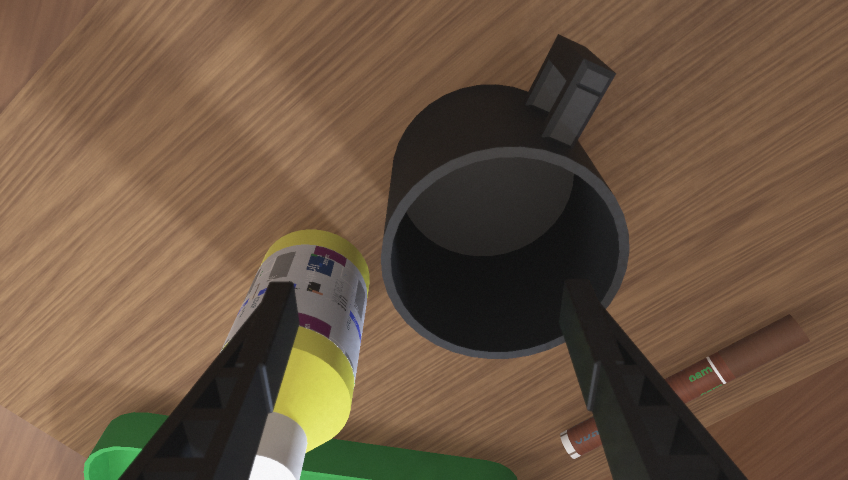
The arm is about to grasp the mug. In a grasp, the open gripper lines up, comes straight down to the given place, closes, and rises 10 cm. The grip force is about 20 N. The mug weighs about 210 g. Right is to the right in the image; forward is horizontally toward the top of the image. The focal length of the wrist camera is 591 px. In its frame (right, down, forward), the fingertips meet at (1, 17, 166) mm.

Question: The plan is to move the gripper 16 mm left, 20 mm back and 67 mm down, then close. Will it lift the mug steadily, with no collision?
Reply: Yes.

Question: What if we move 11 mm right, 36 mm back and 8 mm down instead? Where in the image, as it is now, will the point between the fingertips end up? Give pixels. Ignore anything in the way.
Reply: (461, 380)

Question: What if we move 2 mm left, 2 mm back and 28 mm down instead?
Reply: (421, 257)
